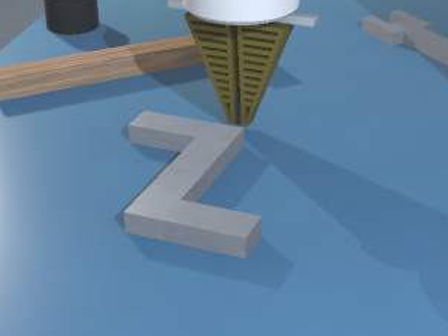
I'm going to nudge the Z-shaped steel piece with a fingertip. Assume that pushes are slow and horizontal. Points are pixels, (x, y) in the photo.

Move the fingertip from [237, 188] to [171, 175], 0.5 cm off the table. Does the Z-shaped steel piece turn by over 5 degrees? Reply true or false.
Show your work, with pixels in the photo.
In the photo, it goes mostly left.
The center of mass is at [189, 175].
The push's line passes through the center of mass.
Pushing left, through the center of mass, slides it with almost no turn.
Answer: false
